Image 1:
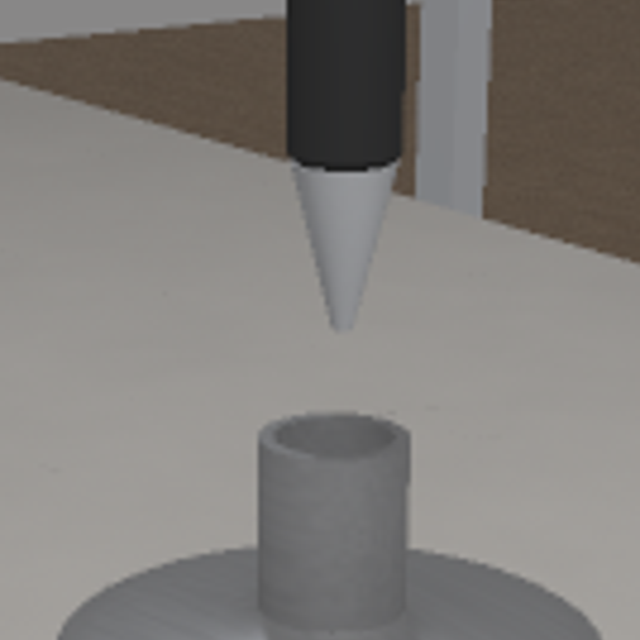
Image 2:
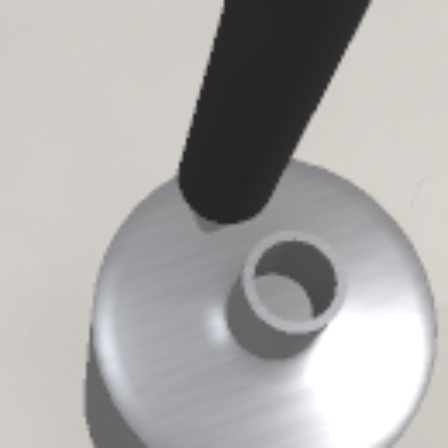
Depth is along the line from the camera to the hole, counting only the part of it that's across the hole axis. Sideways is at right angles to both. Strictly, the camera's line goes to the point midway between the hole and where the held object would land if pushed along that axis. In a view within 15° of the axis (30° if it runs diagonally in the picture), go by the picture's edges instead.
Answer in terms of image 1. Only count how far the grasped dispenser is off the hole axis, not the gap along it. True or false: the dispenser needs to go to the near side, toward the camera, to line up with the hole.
True
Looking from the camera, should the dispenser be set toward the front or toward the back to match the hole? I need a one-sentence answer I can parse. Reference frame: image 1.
It should be set toward the front.
